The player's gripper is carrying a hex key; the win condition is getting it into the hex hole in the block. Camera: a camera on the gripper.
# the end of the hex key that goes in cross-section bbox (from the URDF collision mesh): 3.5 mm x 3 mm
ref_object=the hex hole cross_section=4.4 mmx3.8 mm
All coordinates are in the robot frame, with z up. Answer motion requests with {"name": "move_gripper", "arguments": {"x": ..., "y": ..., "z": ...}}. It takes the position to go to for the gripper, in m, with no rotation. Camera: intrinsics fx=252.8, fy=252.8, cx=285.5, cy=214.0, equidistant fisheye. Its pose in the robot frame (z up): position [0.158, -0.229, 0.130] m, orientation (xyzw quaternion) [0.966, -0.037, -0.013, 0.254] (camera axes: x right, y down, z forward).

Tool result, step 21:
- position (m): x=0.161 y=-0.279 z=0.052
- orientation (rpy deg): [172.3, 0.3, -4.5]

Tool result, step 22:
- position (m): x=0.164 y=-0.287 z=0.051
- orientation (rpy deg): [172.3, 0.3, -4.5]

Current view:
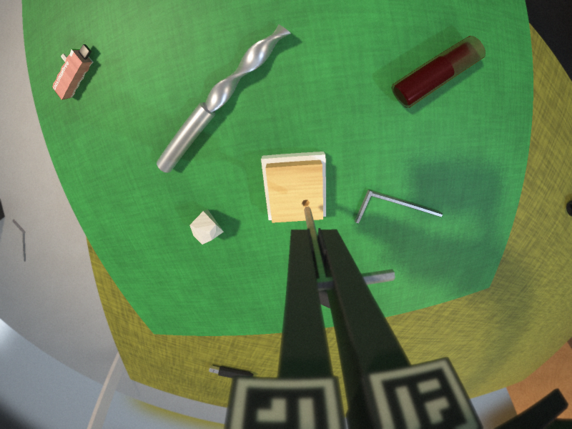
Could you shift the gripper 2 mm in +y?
{"name": "move_gripper", "arguments": {"x": 0.164, "y": -0.285, "z": 0.051}}
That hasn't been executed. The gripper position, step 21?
x=0.161 y=-0.279 z=0.052
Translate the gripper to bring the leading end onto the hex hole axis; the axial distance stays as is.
{"name": "move_gripper", "arguments": {"x": 0.164, "y": -0.290, "z": 0.051}}
